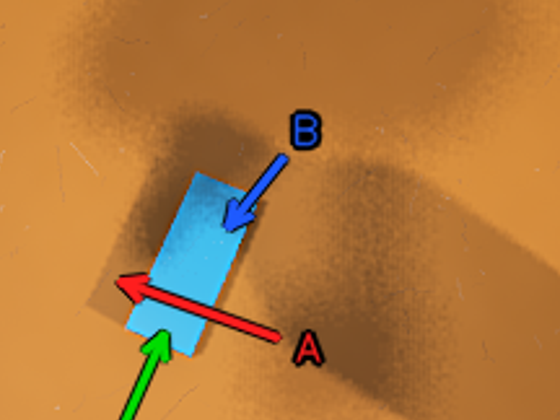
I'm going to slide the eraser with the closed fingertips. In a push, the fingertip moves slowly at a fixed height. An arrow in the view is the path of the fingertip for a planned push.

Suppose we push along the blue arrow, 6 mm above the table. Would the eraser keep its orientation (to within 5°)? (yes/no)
yes
